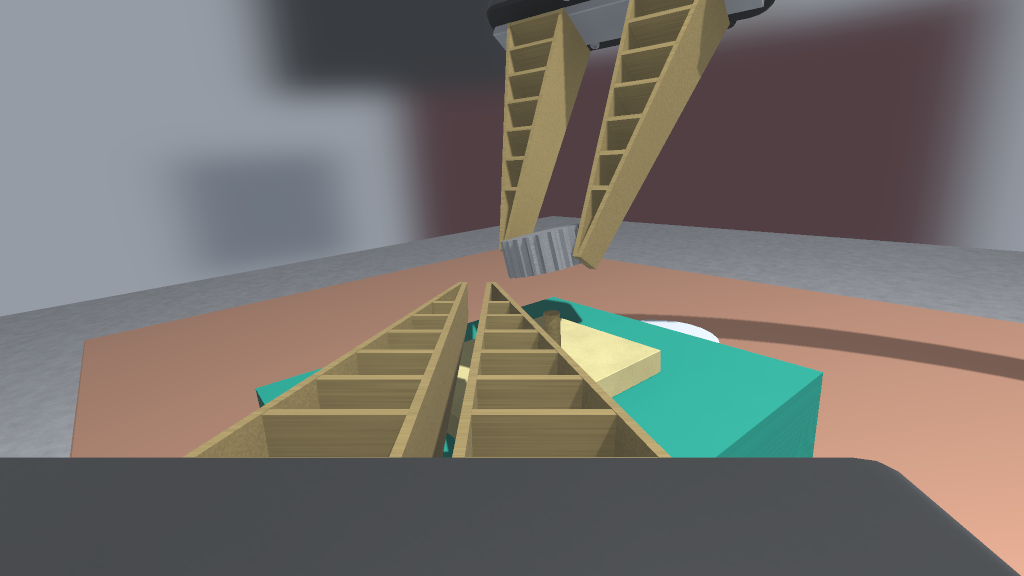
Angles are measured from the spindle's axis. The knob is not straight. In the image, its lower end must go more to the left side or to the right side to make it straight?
left
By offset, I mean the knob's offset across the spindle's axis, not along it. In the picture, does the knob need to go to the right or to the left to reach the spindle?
It needs to go to the right.
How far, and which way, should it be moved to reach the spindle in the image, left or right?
0.8 mm right
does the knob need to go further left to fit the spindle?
no
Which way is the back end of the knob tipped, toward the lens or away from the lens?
Away from the lens
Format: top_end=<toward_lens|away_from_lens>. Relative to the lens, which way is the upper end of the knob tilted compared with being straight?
top_end=away_from_lens
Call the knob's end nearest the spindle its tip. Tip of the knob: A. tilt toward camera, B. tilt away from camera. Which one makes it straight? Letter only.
B
